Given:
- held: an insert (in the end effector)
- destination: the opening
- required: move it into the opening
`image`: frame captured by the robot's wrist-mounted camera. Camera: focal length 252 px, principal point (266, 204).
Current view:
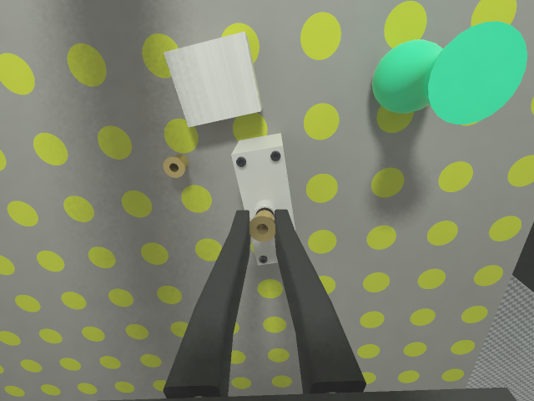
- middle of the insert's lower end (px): (264, 219)
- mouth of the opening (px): (265, 216)
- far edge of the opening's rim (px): (264, 224)
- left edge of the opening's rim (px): (255, 215)
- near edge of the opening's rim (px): (265, 207)
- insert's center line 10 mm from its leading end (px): (263, 224)
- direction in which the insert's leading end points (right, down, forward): [0.08, -0.30, 0.95]
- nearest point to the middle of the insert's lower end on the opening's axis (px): (264, 219)
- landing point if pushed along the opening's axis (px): (264, 216)
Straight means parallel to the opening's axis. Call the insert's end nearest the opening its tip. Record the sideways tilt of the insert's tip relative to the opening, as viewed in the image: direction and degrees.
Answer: Right, 4°
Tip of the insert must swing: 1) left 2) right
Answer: 1
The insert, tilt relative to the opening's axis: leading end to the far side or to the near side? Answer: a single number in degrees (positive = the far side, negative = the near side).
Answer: +8
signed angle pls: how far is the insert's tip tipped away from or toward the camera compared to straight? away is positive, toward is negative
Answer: +8°
